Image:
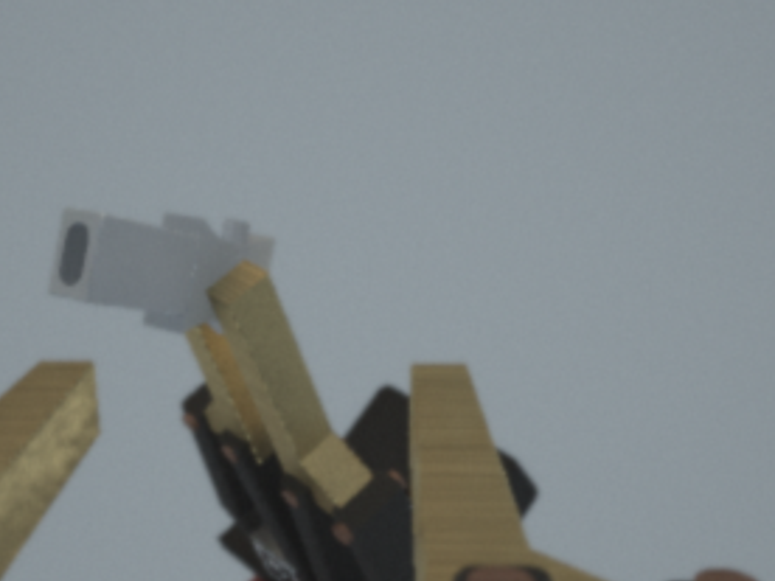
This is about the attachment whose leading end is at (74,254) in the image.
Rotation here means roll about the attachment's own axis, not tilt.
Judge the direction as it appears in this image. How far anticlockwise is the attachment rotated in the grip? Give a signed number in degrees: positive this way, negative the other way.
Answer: 12.6
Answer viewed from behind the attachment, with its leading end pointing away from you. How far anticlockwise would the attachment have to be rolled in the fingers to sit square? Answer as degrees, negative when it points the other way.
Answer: 12.6
